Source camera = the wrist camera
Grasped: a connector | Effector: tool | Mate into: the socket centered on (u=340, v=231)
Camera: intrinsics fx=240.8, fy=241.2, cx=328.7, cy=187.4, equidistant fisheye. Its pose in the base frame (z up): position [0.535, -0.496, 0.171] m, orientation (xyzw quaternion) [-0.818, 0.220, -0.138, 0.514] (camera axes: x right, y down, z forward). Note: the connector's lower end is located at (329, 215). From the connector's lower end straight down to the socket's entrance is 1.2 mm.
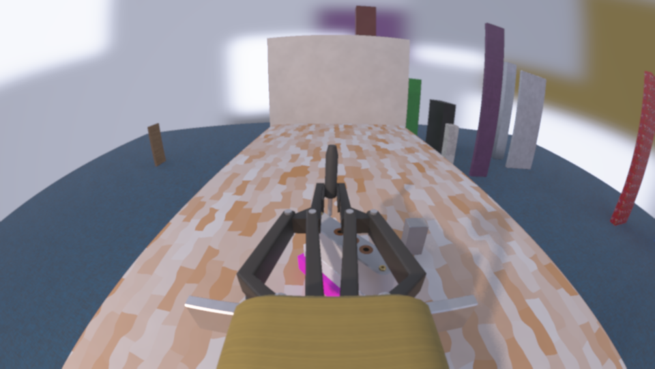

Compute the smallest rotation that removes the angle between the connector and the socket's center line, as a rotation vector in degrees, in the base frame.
[0, -2, 0]
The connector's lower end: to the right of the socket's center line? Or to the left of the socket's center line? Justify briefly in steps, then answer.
Tip at (329, 215), socket at (340, 231)
Gap along the axis ≈ 1.2 mm
Pushed straight in, it lands at (329, 216)
Its miss has a component of 10.6 px to the left
Scale that way ≈ 1.25 px/mm
Offset = 10.6 / 1.25 = 8.5 mm
Answer: Left
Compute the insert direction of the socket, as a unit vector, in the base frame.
[0.00, 0.00, -1.00]
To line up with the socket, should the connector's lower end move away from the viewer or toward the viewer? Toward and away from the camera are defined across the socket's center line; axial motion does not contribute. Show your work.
Tip at (329, 215), socket at (340, 231)
Gap along the axis ≈ 1.2 mm
Pushed straight in, it lands at (329, 216)
Its miss has a component of 15.1 px away from the viewer
Scale that way ≈ 0.7 px/mm
Offset = 15.1 / 0.7 = 21.6 mm
Answer: Toward
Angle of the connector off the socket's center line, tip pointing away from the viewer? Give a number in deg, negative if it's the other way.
-1
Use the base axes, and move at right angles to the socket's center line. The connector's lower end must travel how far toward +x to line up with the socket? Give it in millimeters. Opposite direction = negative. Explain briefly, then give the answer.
Move to the right ≈ 8.5 mm, along [0.85, -0.52, 0.00]
Move away from the viewer ≈ -21.5 mm, along [0.52, 0.85, 0.00]
x: 8.5 × 0.85 + -21.5 × 0.52 = -4.0 mm
Answer: -4.0
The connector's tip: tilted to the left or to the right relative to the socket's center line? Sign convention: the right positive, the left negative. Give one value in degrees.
-2
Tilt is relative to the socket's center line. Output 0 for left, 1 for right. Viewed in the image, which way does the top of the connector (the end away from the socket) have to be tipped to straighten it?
0
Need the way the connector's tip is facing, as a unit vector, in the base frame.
[-0.04, 0.00, -1.00]
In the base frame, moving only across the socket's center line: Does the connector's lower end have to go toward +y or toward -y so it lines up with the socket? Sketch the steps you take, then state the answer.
Move to the right ≈ 8.5 mm, along [0.85, -0.52, 0.00]
Move away from the viewer ≈ -21.5 mm, along [0.52, 0.85, 0.00]
y: 8.5 × -0.52 + -21.5 × 0.85 = -22.7 mm
Answer: -y
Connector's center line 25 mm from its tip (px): (330, 188)
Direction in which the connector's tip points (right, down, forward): [-0.03, 0.91, 0.42]
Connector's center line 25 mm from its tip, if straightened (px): (329, 188)
